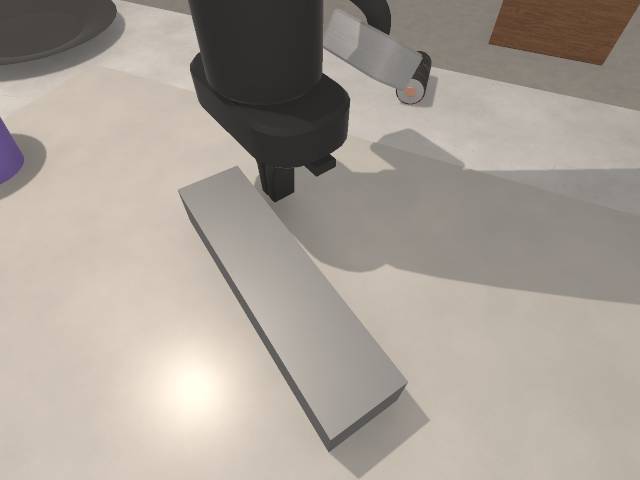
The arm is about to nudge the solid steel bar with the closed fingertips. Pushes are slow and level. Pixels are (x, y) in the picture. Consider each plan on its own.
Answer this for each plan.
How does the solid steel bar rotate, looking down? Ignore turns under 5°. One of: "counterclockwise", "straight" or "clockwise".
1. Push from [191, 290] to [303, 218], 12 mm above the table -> clockwise
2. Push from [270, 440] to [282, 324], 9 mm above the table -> counterclockwise
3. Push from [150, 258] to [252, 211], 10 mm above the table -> clockwise
